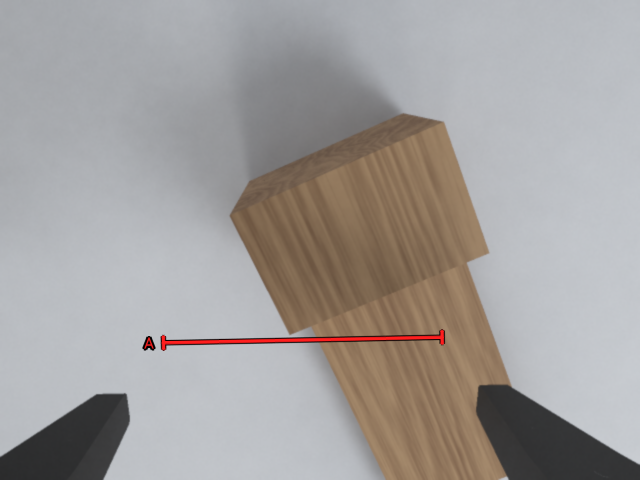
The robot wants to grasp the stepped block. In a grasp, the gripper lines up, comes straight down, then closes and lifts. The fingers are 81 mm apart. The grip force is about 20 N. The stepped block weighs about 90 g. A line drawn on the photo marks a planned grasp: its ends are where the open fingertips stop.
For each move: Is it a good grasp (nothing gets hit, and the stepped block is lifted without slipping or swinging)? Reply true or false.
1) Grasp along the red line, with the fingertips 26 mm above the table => false
